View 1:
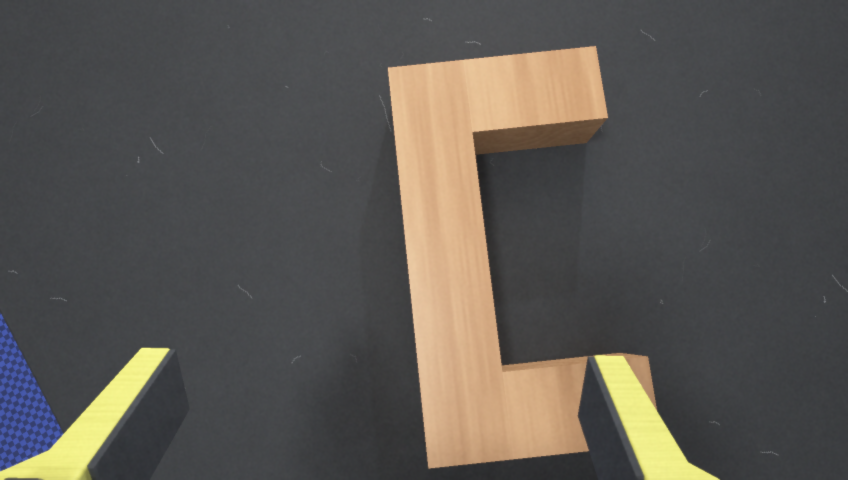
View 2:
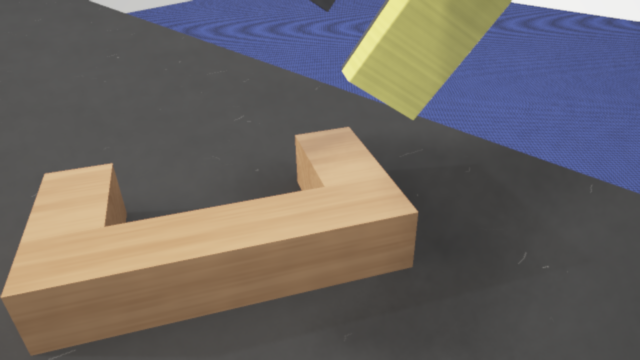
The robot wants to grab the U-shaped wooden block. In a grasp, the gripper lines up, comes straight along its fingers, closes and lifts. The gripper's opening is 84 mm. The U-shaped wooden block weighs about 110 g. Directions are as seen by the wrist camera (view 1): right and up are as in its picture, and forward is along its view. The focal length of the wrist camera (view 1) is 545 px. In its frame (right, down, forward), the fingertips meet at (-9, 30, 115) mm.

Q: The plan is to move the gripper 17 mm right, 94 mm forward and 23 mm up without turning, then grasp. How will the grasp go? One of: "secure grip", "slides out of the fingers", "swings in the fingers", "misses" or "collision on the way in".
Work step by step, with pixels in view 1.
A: Open fingertips: (335, 258) and (555, 261)
Their height above the table: 11 mm
Way in: clear.
The fingers overlap it by 26 mm from their tips.
Width at the pads: 31 mm
Once gripped, the pads press on it head-on.
Weight: about 110 g
Center of mass: (488, 252)
The pads can hold that.
Answer: secure grip
